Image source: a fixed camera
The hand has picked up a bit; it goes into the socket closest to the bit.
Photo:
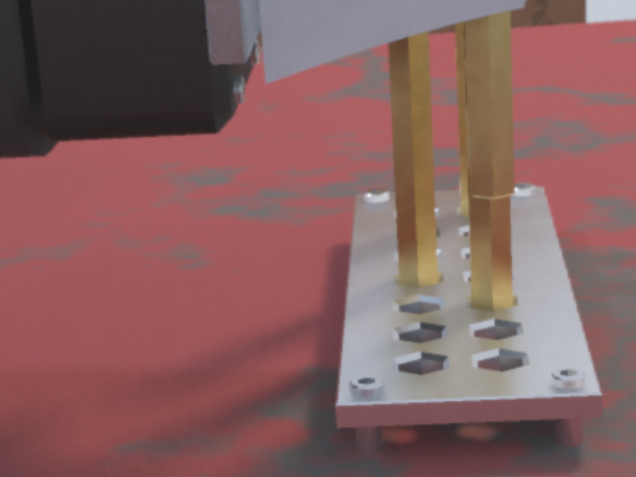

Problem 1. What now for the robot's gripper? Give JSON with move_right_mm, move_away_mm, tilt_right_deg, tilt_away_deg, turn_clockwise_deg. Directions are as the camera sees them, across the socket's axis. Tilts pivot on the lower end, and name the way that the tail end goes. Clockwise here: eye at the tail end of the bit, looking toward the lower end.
{"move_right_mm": 0.0, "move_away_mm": 0.0, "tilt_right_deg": 0, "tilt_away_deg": 0, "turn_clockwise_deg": 0}

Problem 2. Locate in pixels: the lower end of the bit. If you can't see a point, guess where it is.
(492, 193)

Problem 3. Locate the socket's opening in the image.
(495, 329)

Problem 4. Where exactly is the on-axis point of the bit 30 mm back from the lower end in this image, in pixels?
(488, 37)

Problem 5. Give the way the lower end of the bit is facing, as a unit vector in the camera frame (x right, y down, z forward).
[0.04, 0.94, 0.33]

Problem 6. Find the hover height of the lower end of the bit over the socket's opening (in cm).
2.77 cm

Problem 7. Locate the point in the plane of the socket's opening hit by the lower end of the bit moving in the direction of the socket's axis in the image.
(495, 329)
